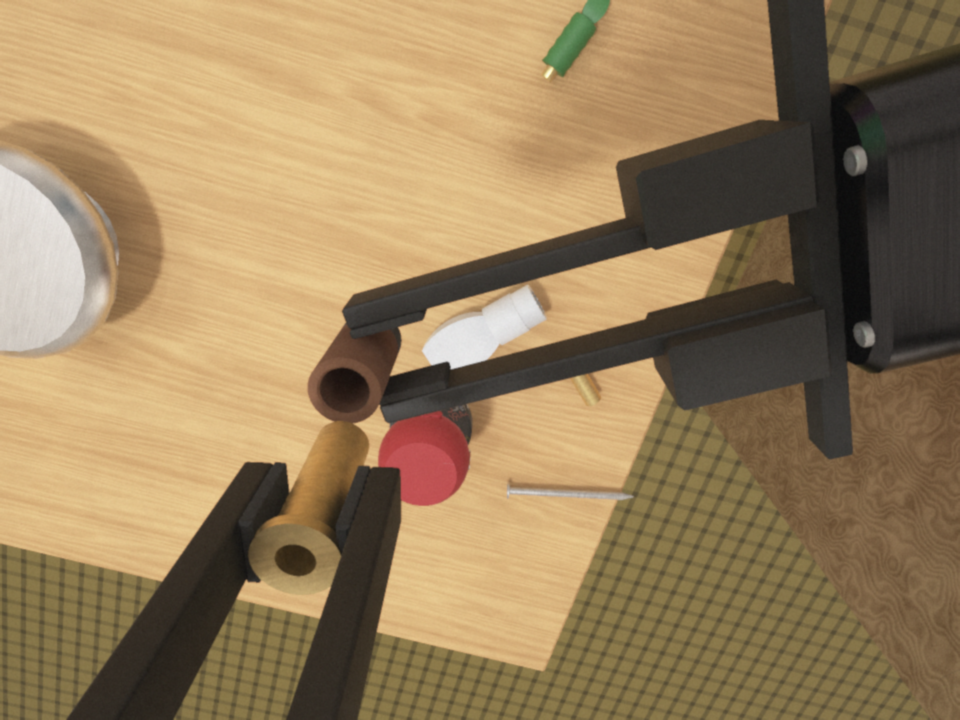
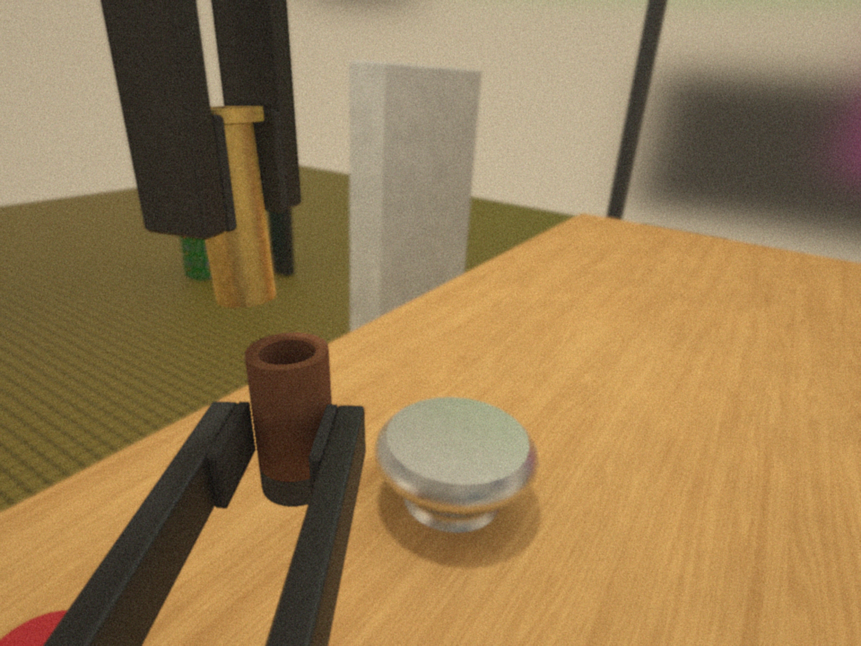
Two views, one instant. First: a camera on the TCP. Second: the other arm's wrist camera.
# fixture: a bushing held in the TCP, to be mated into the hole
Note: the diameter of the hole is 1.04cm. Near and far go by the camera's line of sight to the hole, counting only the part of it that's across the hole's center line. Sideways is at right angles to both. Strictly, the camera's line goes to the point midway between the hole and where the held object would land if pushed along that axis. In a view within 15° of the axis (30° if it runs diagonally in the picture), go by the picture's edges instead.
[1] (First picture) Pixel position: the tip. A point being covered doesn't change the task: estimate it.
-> [343, 443]
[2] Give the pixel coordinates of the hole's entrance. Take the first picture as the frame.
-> [344, 391]
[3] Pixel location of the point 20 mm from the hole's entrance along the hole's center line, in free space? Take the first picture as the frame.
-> [318, 441]
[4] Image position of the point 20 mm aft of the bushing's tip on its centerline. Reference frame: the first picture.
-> [315, 510]
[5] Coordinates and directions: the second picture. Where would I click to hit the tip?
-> [246, 296]
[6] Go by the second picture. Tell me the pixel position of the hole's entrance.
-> [287, 350]
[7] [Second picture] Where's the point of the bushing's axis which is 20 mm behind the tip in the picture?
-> [228, 181]
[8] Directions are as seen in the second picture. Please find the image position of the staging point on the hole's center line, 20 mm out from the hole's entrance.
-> [277, 245]
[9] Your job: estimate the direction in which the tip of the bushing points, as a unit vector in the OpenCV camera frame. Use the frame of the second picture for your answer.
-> [0.01, 0.91, 0.40]
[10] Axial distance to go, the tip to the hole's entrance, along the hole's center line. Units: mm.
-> 10.3 mm
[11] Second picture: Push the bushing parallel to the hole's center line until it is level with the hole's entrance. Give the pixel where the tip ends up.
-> [253, 348]
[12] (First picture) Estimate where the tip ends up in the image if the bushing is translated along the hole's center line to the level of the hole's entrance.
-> [354, 418]
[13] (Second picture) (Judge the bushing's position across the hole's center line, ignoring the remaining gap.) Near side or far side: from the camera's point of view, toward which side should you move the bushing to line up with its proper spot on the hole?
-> Near side
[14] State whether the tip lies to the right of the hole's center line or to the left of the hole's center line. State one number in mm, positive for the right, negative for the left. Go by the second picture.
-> -6.0
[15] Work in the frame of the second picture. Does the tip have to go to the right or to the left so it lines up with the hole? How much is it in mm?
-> 6.0 mm right
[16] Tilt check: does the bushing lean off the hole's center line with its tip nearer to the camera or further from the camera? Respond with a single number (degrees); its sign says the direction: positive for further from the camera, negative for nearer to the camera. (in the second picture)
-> -1.3
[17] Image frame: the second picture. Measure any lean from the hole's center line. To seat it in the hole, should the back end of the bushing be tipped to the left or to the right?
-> right
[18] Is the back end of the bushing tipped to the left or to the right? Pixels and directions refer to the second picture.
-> left
